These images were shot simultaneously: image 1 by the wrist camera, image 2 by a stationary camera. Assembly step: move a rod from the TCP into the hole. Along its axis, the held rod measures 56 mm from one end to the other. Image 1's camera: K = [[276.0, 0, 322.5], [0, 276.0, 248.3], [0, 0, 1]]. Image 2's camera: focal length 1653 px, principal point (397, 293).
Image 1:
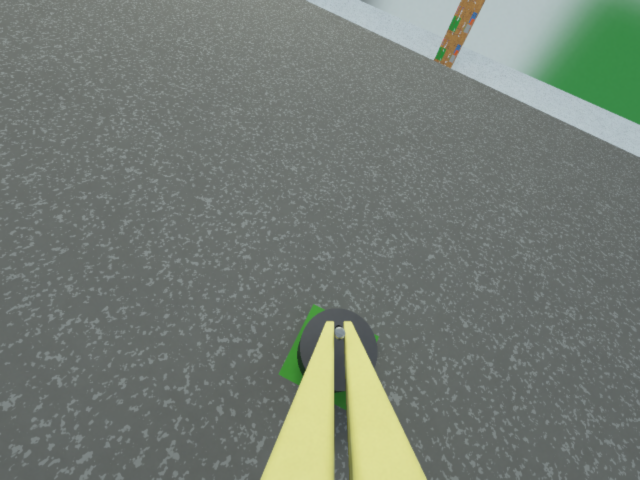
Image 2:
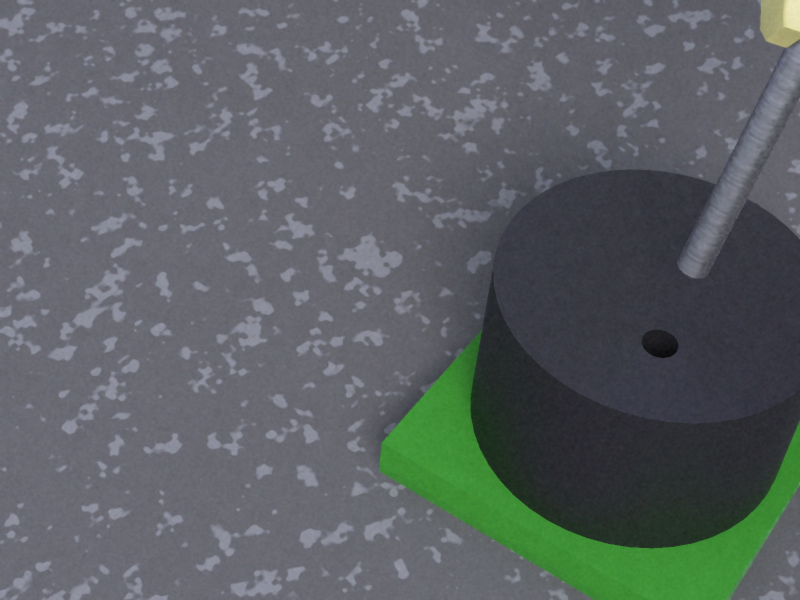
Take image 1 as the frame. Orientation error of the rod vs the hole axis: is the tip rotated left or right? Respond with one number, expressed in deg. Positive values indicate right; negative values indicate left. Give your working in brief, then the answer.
Tip at (338, 336)
50 mm back along its center line: (339, 333)
If it were straight, that would be at (362, 309)
The difference has a component of 23.7 px left
At about 2.63 px/mm, that's 23.7 / 2.63 = 9.0 mm
Its rear end leans asin(9.0 / 50) = 10° that way, so its tip points right
Final answer: 10
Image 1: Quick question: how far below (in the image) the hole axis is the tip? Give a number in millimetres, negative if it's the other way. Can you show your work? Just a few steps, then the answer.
Tip at (338, 336), hole at (338, 329)
Gap along the axis ≈ 7.5 mm
Pushed straight in, it lands at (335, 339)
Its miss has a component of 10.8 px down in the image
Scale that way ≈ 1.81 px/mm
Offset = 10.8 / 1.81 = 6.0 mm
Final answer: 6.0
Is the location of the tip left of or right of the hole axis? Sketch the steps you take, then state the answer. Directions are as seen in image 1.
Tip at (338, 336), hole at (338, 329)
Gap along the axis ≈ 7.5 mm
Pushed straight in, it lands at (335, 339)
Its miss has a component of 3.5 px left
Scale that way ≈ 1.74 px/mm
Offset = 3.5 / 1.74 = 2.0 mm
Final answer: left
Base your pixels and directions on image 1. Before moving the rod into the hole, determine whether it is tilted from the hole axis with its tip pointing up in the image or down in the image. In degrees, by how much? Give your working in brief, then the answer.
Tip at (338, 336)
50 mm back along its center line: (339, 333)
If it were straight, that would be at (362, 309)
The difference has a component of 24.2 px down in the image
At about 2.69 px/mm, that's 24.2 / 2.69 = 9.0 mm
Its rear end leans asin(9.0 / 50) = 10° that way, so its tip points up in the image
Final answer: up, 10 deg
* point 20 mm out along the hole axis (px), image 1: (346, 319)
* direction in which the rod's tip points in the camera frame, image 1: [0.04, 0.33, 0.94]
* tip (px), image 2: (690, 270)
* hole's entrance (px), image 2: (659, 343)
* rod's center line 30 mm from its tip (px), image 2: (795, 67)
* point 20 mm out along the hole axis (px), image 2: (693, 230)
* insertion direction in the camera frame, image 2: [-0.08, 0.67, 0.74]
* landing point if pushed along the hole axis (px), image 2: (678, 311)
